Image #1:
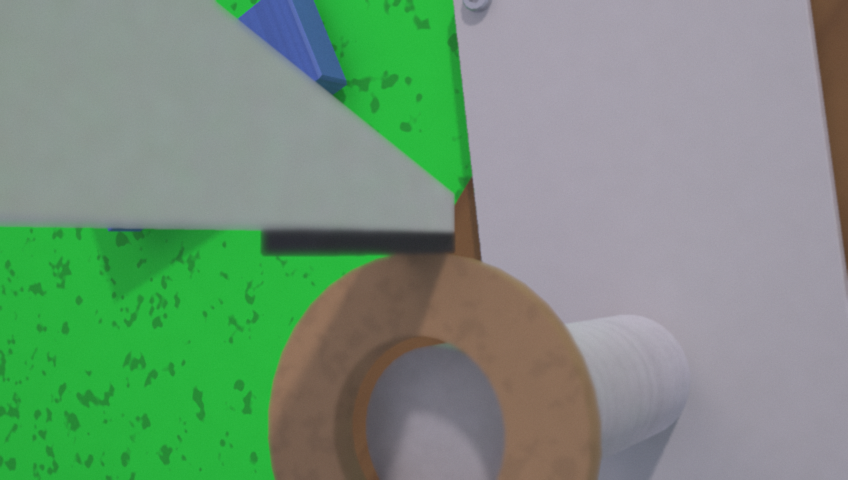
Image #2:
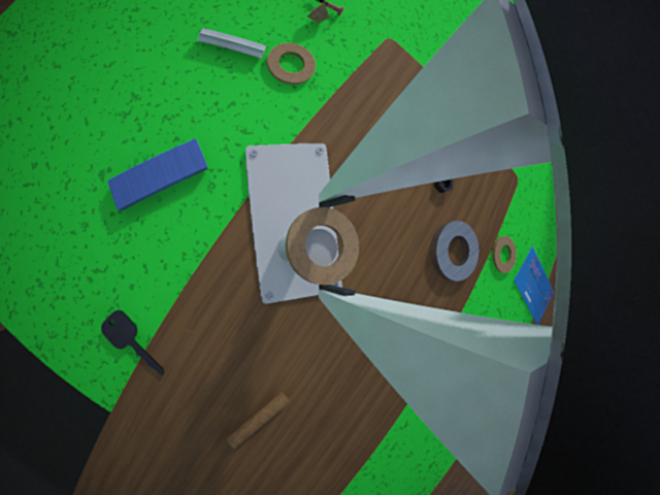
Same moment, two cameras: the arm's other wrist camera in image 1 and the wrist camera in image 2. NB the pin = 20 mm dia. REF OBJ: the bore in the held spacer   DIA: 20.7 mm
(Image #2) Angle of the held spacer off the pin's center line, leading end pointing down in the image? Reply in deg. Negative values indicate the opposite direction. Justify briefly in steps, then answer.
Leading end at [321, 246]
10 mm back along its center line: [330, 244]
If it were straight, that would be at [328, 246]
The difference has a component of 1.6 px up in the image
At about 2.11 px/mm, that's 1.6 / 2.11 = 0.8 mm
Its tail end leans asin(0.8 / 10) = 5° that way, so its leading end points down in the image
Final answer: +5
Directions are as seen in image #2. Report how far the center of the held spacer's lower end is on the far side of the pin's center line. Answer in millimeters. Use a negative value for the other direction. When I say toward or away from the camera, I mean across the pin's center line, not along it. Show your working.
Image #2: leading end at [321, 246], pin at [319, 248]
Image #1: leading end at [432, 429], pin at [438, 435]
Let g be the gap along the axis, d the offset away from image #2's camera, and s the offset downward in image #2
s ≈ -1.1 mm
In image #2 it looks 1.3 mm out along the axis: 0.32 g + 0.95 d + 0.01 s = 1.3
In image #1 it looks 0.4 mm out along the axis: 0.54 g - 0.79 d + 0.28 s = 0.4
Solving: g = 2.2 mm, d = 0.6 mm
Final answer: +0.6
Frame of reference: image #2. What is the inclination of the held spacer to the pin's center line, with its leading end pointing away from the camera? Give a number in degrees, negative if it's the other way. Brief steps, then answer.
If it were straight, the held spacer would be seen about 19° from end-on
It's seen about 24° from end-on
Its tail end leans 24 - 19 = 5° farther from the camera, so its leading end points closer to the camera
Final answer: -5
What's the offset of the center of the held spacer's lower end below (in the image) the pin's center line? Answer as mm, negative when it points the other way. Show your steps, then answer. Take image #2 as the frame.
Leading end at [321, 246], pin at [319, 248]
Gap along the axis ≈ 2.2 mm
Pushed straight on, it lands at [320, 246]
Its miss has a component of 2.1 px up in the image
Scale that way ≈ 1.96 px/mm
Offset = 2.1 / 1.96 = 1.1 mm
Final answer: -1.1
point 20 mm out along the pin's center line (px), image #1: [329, 468]
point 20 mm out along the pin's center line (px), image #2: [333, 248]
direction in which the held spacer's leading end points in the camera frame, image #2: [-0.43, 0.07, 0.90]
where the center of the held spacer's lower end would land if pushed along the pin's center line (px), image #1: [442, 426]
